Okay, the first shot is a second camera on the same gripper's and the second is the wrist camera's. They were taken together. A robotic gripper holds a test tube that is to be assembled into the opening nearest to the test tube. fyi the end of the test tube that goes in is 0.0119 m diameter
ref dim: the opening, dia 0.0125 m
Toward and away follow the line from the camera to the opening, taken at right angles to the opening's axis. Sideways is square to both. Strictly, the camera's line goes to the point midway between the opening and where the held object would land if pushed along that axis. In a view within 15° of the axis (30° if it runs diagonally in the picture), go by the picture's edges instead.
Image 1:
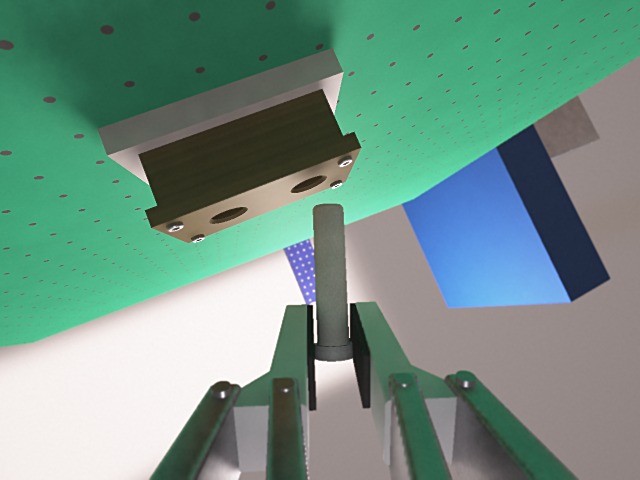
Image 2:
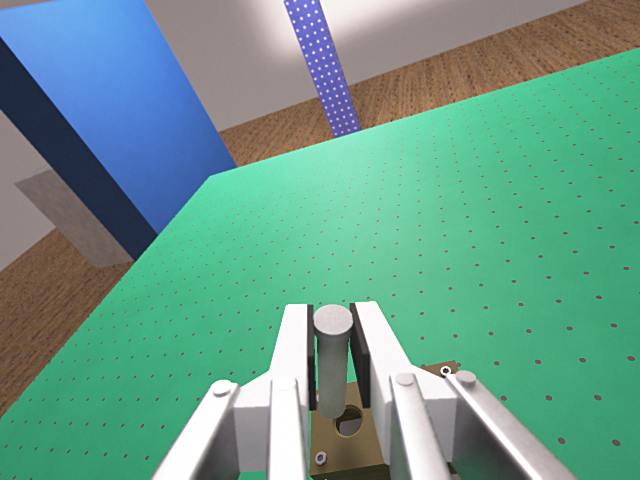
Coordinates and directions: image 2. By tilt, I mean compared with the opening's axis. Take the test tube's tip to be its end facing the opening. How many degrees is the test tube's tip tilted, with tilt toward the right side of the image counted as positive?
-18.2°
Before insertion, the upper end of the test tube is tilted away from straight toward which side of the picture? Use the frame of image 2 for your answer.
Right
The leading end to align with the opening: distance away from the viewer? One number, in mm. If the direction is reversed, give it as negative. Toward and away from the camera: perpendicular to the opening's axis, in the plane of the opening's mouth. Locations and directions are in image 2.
-3.5
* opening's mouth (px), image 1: [308, 184]
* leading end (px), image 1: [327, 206]
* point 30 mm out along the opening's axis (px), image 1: [339, 256]
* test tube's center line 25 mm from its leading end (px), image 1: [330, 271]
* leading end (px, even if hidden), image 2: [332, 406]
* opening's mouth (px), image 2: [347, 420]
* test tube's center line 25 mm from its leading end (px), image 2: [332, 372]
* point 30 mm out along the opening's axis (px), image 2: [324, 384]
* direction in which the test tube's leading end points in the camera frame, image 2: [0.01, 0.82, 0.57]
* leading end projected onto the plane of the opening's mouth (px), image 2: [339, 418]
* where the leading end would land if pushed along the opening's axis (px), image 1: [317, 182]
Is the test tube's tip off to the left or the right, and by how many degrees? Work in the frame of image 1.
The right, 20.5°
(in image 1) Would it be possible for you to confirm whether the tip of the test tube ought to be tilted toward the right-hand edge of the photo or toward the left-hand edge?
It ought to be tilted toward the left-hand edge.
